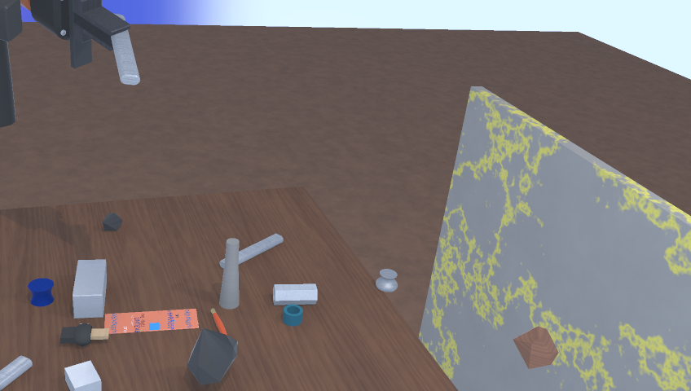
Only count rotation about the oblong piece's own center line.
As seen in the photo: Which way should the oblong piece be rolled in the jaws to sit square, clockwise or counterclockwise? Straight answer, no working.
Counterclockwise
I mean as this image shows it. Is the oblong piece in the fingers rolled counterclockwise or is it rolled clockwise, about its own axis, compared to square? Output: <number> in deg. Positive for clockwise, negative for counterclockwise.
8
